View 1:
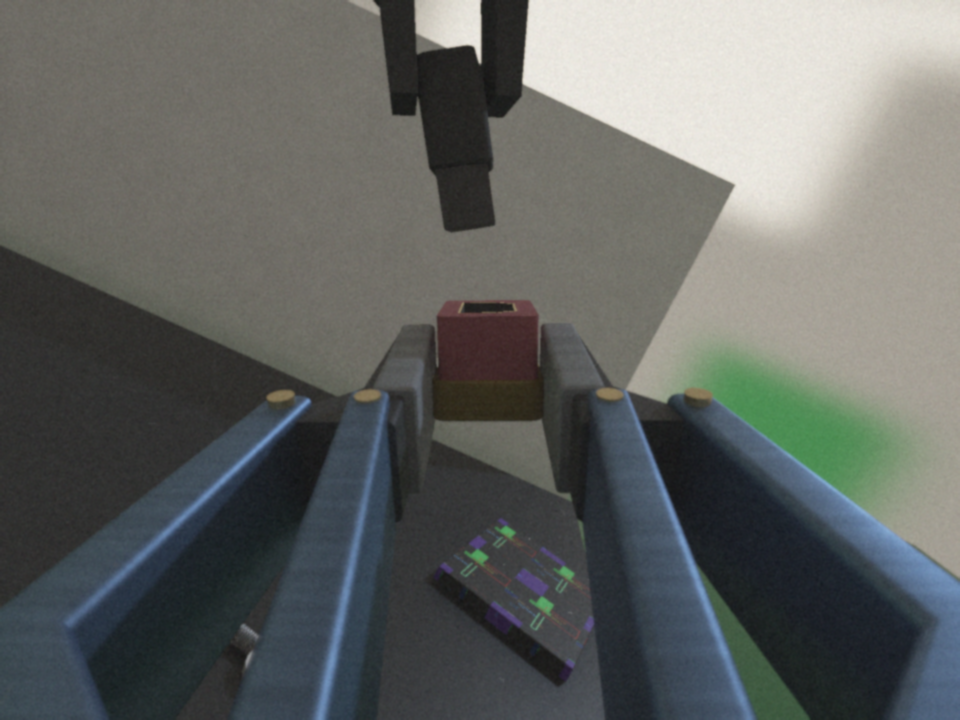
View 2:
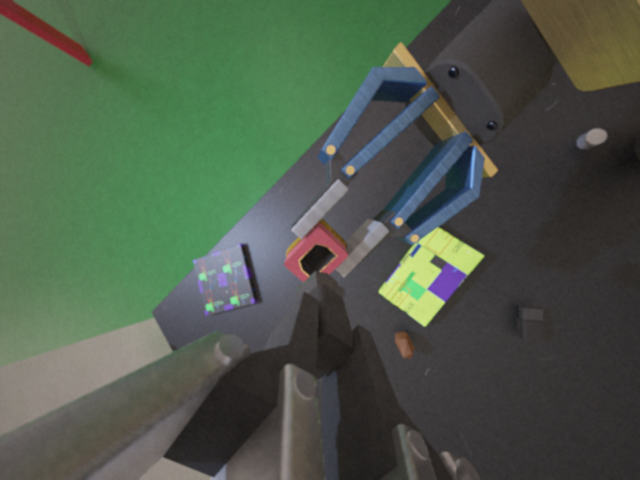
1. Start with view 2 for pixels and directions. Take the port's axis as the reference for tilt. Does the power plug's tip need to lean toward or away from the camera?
It needs to lean away from the camera.
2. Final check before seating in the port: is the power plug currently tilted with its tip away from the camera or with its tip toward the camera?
It is tilted with its tip 6° toward the camera.
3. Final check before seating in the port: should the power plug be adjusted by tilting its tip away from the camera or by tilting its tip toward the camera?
It should be adjusted by tilting its tip 6° away from the camera.
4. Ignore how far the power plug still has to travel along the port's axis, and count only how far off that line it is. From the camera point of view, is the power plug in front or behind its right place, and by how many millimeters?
Behind, 6 mm
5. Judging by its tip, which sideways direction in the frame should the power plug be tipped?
Right
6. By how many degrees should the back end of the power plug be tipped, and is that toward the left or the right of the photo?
5°, toward the left.
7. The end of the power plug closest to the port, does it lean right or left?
It leans left.
